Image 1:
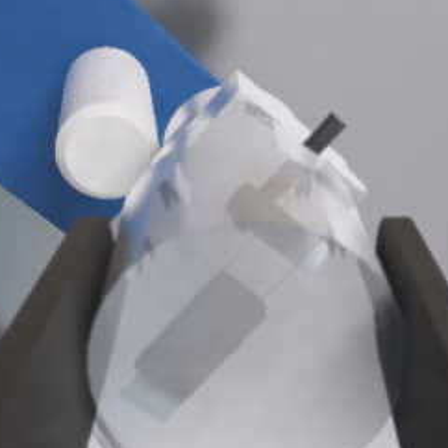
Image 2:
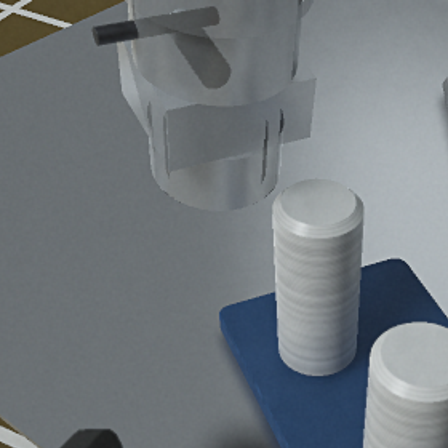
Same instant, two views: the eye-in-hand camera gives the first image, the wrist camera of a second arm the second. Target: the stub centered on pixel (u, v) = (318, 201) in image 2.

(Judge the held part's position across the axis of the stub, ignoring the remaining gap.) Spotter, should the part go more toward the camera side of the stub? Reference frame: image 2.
Yes
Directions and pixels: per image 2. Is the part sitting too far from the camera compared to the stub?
Yes
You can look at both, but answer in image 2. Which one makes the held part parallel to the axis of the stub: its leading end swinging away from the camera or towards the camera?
towards
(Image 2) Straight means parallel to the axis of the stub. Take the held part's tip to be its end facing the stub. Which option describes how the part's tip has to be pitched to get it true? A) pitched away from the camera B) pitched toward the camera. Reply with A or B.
B
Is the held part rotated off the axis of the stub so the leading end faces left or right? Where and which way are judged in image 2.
left
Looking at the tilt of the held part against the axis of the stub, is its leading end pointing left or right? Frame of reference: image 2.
left
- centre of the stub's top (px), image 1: (108, 155)
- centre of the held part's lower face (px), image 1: (233, 153)
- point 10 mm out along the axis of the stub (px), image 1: (108, 174)
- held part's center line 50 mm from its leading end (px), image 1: (241, 259)
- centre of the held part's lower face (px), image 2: (216, 167)
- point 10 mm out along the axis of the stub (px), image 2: (318, 164)
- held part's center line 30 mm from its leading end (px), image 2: (216, 50)
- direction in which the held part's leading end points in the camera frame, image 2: [-0.14, 0.56, 0.82]
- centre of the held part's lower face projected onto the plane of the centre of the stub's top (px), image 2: (216, 174)
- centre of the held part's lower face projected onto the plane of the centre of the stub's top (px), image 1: (232, 150)
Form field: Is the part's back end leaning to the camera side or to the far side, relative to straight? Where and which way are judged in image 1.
The back end leans 4° to the camera side.
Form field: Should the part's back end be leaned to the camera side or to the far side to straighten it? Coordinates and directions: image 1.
The back end should be leaned 4° to the far side.
